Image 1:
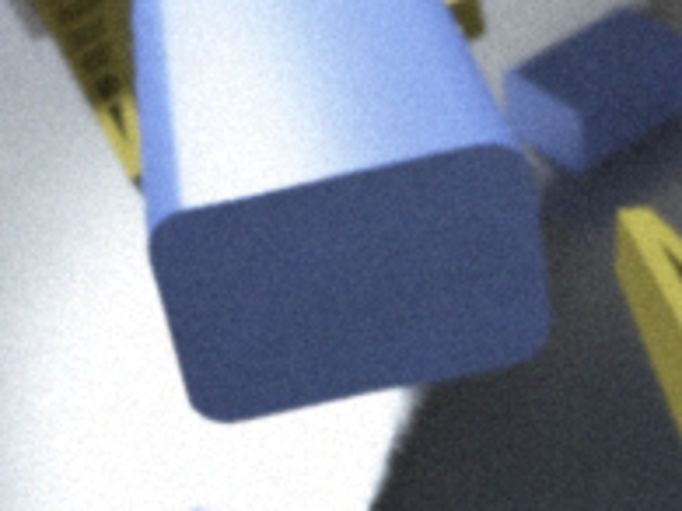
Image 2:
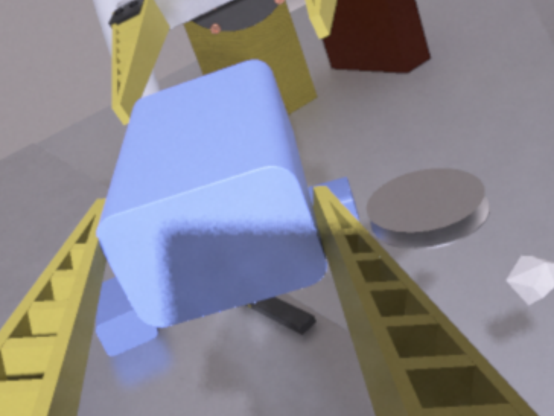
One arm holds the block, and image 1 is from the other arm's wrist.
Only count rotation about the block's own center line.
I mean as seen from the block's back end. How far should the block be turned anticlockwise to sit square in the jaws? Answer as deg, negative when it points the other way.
-17.7

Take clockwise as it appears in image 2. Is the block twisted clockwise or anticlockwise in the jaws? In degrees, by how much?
17.7° anticlockwise
